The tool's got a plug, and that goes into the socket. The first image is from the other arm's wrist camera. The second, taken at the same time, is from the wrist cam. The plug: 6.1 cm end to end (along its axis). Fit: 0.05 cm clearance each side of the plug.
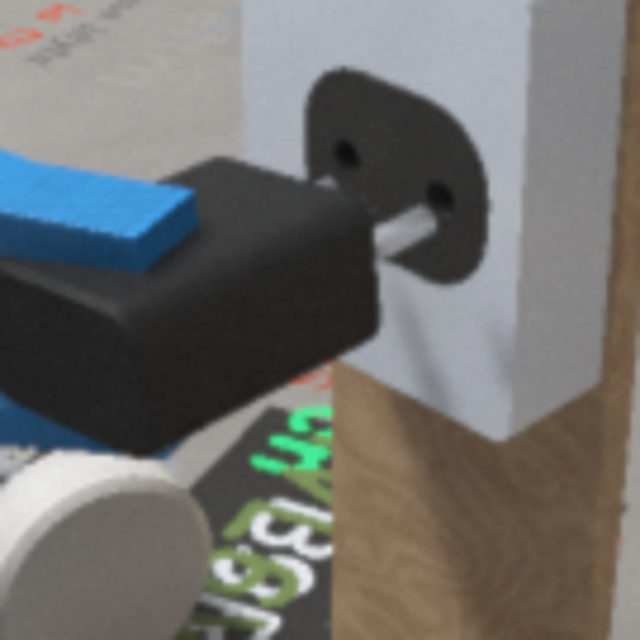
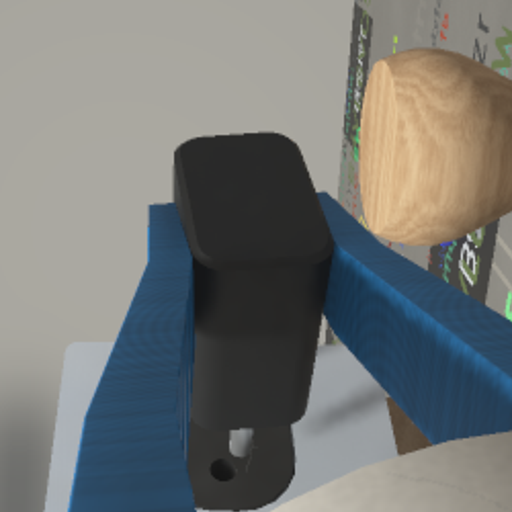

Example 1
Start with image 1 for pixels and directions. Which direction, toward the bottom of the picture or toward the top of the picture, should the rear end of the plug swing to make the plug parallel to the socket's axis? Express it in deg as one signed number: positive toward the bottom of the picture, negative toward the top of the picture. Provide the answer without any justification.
0
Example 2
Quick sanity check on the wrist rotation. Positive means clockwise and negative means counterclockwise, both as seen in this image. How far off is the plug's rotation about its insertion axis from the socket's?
-7°
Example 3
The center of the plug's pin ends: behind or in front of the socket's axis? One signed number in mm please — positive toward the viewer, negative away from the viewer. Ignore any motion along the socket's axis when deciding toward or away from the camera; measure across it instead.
0.1
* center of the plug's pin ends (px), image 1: [379, 204]
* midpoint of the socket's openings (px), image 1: [392, 177]
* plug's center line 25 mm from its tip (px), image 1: [254, 264]
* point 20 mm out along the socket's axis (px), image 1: [295, 222]
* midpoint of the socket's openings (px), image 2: [221, 431]
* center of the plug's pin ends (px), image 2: [232, 411]
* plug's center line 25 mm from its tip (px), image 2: [238, 333]
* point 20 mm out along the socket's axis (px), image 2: [225, 372]
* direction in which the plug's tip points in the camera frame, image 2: [0.04, 0.75, 0.66]
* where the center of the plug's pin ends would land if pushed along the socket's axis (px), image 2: [231, 424]
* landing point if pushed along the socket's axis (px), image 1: [401, 194]
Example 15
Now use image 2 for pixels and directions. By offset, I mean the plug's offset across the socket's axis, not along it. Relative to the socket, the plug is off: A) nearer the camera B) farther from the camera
B
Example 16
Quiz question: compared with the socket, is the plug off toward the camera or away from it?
Away from it
